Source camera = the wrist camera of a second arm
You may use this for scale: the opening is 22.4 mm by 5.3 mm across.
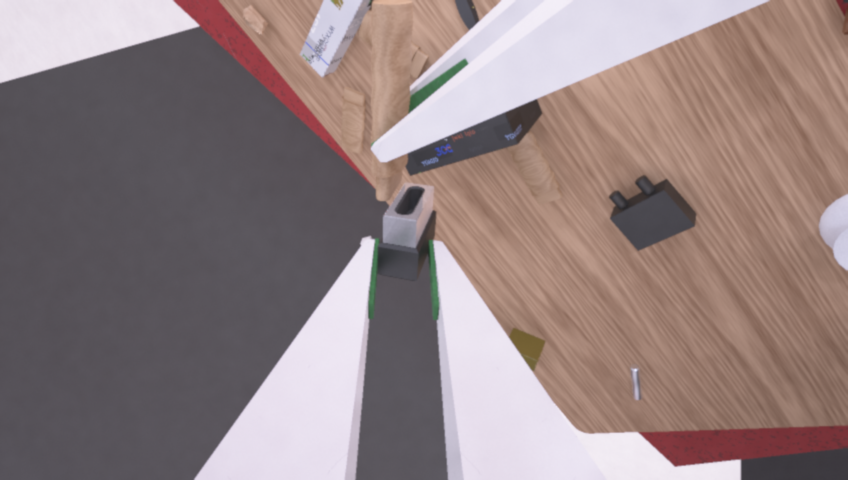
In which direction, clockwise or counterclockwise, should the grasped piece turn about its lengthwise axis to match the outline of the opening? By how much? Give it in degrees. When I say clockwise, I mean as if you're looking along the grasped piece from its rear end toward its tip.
clockwise, 1.2 degrees
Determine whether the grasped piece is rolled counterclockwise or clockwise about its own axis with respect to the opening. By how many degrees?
counterclockwise, 1.2 degrees
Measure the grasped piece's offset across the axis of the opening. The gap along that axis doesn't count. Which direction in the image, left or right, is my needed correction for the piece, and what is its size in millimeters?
Right, 8 mm
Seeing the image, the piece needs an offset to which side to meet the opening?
The right
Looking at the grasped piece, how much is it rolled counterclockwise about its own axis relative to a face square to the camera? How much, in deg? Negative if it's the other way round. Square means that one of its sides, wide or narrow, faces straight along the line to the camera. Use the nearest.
-14.7
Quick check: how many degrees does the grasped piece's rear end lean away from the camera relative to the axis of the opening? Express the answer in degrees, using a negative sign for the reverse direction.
-0.1
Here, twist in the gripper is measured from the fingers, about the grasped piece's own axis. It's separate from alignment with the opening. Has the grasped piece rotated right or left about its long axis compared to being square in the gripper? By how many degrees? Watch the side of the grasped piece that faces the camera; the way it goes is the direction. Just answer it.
left, 13.0 degrees
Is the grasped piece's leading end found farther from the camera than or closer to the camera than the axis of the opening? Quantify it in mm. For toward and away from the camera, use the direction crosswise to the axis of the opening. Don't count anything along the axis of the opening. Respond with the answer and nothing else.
farther, 4 mm
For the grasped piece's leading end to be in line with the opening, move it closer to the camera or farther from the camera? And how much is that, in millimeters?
closer, 4 mm
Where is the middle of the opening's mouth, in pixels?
(410, 199)
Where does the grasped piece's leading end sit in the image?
(389, 188)
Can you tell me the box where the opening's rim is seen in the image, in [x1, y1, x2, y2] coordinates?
[394, 186, 424, 214]
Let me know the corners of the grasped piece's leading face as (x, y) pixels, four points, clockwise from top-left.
(390, 176), (402, 178), (388, 201), (375, 199)
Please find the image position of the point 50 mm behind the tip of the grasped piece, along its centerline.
(392, 36)
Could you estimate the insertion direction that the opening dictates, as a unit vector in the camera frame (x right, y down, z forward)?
[-0.05, 0.85, 0.52]
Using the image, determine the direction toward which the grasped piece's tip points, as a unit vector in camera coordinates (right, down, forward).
[-0.05, 0.85, 0.52]
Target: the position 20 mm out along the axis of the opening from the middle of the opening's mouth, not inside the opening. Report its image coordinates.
(412, 145)
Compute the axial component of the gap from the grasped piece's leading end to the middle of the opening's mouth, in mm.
2 mm
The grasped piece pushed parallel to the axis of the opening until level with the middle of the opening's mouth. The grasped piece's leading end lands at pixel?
(389, 194)
